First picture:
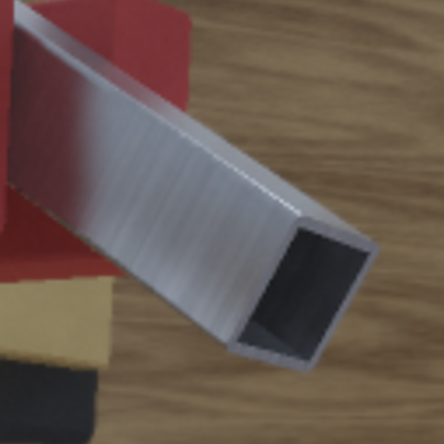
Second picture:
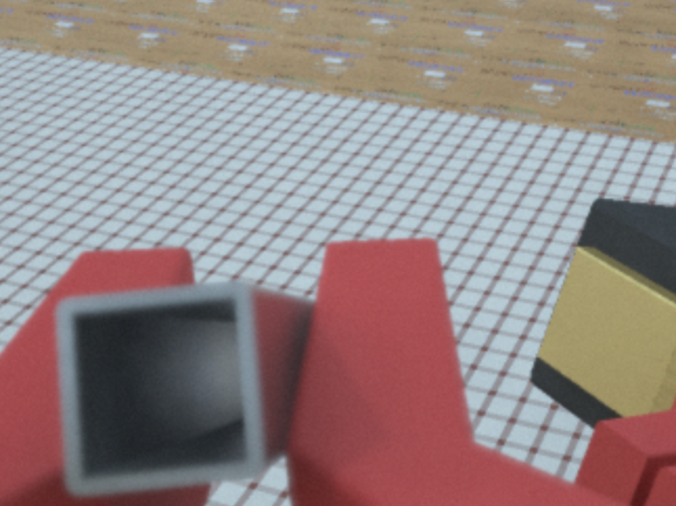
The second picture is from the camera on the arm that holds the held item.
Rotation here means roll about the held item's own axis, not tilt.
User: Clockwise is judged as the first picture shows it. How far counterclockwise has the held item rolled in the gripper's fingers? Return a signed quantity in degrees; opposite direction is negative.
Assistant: -3
